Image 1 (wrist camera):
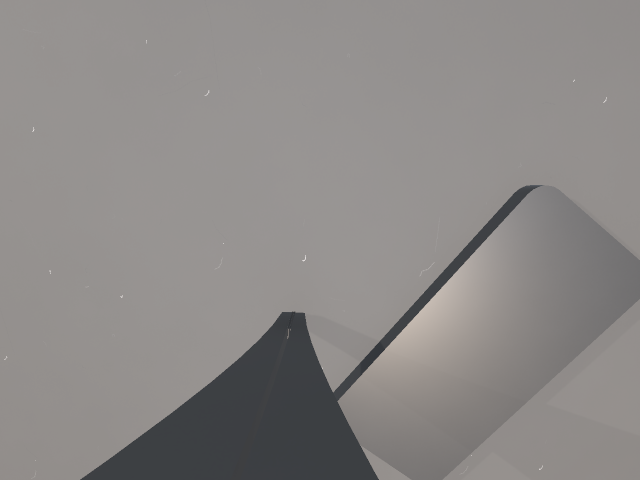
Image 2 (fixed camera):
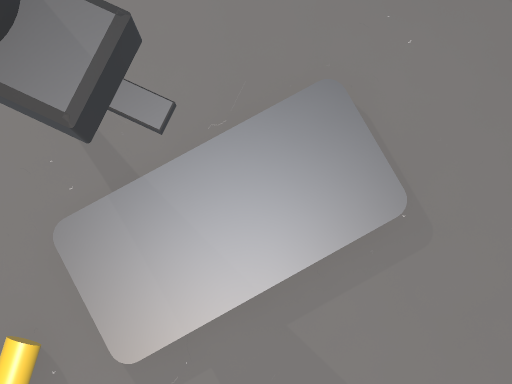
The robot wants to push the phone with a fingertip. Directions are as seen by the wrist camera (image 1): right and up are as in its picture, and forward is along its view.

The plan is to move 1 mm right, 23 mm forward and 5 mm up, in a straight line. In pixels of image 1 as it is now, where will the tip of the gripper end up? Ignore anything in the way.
(298, 298)

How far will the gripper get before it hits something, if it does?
About 4 mm
